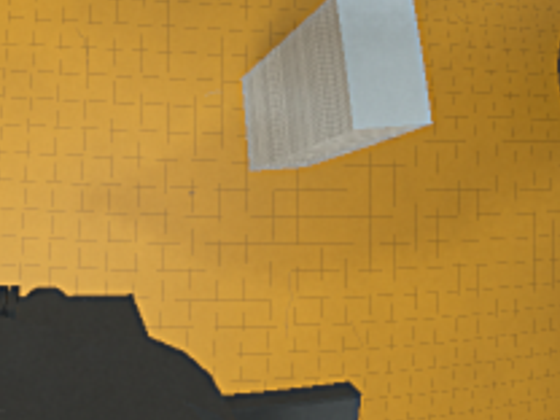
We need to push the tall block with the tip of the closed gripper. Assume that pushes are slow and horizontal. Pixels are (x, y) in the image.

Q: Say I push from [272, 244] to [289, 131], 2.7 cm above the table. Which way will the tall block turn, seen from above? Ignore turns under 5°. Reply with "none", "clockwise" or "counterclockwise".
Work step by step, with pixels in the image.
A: In the image, it goes mostly up.
The center of mass is at [319, 96]. Projected to the push's height, it's at [292, 112].
The push's line passes through the center of mass.
Pushing up, through the center of mass, slides it with almost no turn.
Answer: none
